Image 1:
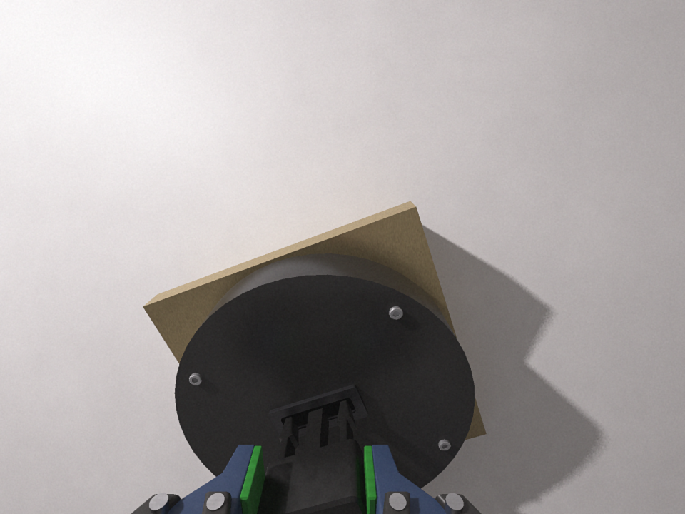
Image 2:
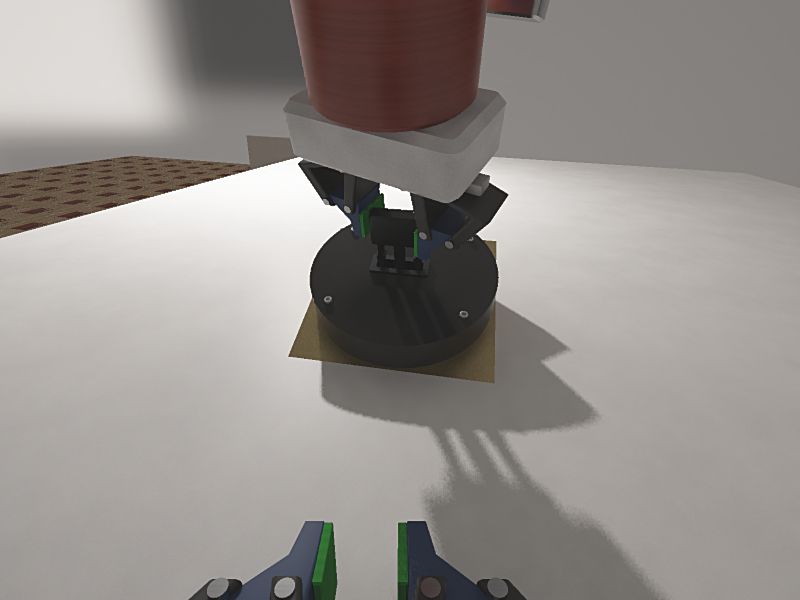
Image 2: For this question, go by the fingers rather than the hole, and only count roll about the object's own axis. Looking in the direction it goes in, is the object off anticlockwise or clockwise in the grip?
anticlockwise
